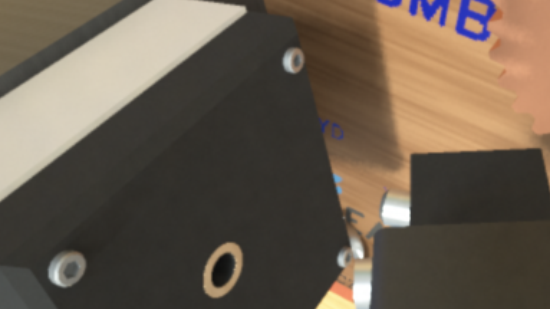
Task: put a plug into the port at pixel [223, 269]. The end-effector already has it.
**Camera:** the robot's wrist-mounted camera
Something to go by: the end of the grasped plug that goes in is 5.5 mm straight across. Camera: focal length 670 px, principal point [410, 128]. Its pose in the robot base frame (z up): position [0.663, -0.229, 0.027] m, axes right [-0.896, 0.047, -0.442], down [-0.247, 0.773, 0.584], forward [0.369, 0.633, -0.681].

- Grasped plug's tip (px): [383, 205]
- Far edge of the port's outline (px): [234, 272]
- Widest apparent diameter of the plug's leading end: 27 px
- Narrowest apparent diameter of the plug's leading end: 7 px
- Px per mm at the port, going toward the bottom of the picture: 6.1
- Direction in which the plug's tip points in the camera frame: [-0.96, -0.15, 0.24]
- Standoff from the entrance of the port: 30.2 mm
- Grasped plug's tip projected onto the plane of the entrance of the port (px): [221, 162]
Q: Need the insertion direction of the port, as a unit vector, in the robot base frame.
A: [1.00, 0.08, 0.00]
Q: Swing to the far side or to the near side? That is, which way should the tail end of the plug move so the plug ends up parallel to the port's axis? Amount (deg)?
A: Near side, 10°
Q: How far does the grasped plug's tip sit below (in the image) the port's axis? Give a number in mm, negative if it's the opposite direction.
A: -16.7
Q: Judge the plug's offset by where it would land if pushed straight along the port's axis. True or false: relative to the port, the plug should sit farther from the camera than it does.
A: True
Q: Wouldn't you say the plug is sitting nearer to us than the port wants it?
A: Yes
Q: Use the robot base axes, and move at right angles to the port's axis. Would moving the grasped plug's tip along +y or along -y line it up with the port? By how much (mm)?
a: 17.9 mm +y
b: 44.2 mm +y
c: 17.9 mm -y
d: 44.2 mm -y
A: a
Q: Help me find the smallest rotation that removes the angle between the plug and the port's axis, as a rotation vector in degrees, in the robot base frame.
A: [-1, 10, 5]
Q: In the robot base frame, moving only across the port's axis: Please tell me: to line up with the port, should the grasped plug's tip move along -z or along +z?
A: +z
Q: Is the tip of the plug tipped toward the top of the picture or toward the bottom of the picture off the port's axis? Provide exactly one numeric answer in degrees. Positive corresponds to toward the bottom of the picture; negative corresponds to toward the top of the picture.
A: 5
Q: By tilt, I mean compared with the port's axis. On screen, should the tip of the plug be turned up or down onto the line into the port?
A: up
